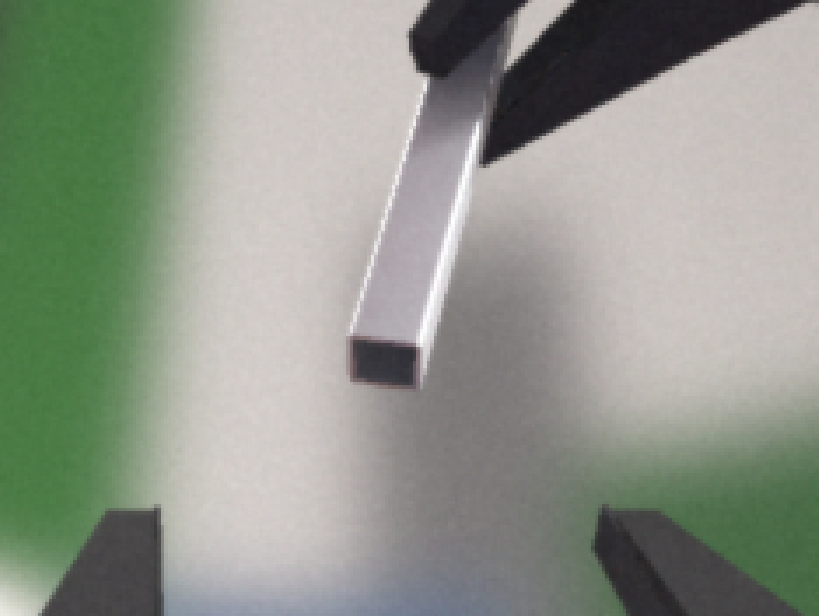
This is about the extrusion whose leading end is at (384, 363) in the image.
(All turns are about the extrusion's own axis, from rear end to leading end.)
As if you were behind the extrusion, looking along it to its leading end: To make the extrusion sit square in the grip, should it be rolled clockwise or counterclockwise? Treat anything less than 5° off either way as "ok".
Clockwise

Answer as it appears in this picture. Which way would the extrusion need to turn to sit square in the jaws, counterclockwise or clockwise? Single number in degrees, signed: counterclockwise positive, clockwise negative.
21

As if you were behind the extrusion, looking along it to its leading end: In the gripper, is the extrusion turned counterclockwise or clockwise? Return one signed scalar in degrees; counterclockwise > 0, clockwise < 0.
21

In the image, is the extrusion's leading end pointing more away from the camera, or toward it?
Toward

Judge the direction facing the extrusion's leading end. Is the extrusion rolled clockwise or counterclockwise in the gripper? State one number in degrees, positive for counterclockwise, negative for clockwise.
-21
